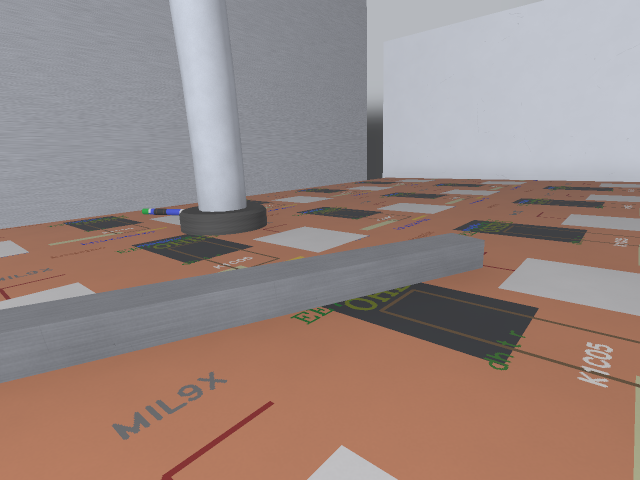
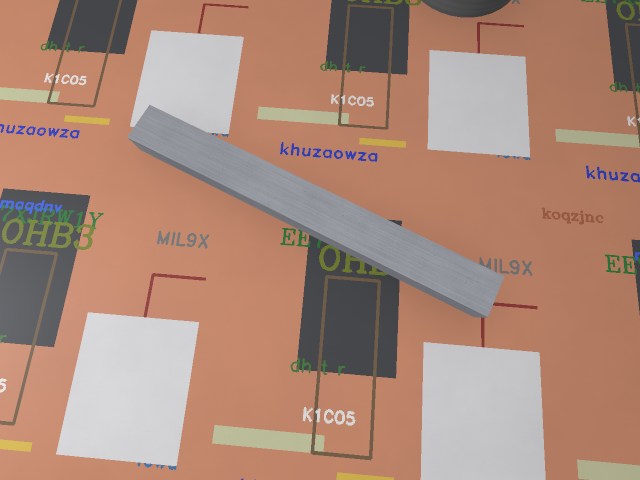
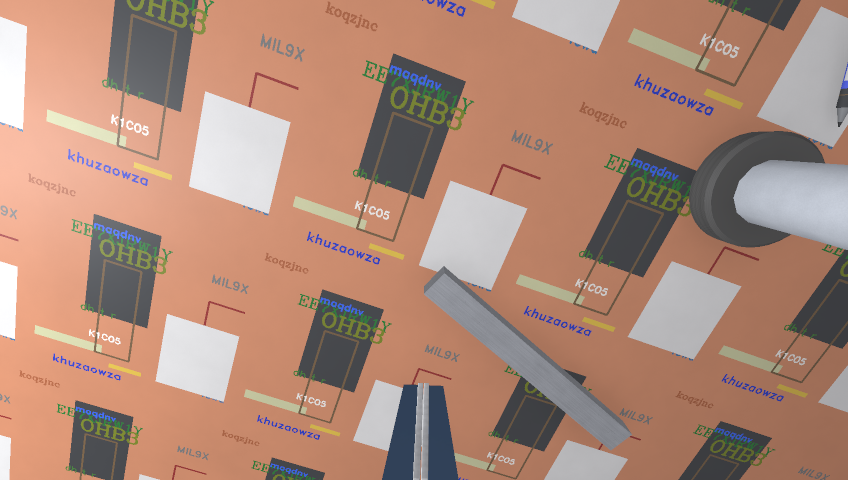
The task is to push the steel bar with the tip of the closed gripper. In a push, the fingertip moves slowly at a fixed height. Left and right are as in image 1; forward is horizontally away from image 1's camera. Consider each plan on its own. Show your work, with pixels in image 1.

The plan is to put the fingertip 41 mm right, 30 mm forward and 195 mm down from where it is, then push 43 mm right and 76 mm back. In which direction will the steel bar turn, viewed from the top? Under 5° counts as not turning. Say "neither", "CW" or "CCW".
Center of mass: (294, 284)
Path: (62, 303) to (23, 416)
Looking along the push, its line passes 101 mm right of the center of mass.
Pushing on the right turns it counterclockwise.
Answer: CCW

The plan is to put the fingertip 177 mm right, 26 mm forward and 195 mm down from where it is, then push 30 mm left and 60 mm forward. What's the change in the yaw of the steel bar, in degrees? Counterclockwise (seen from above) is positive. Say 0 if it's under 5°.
Center of mass: (294, 284)
Path: (354, 298) to (296, 262)
Looking along the push, its line passes 17 mm right of the center of mass.
Pushing on the right turns it counterclockwise.
Answer: 26
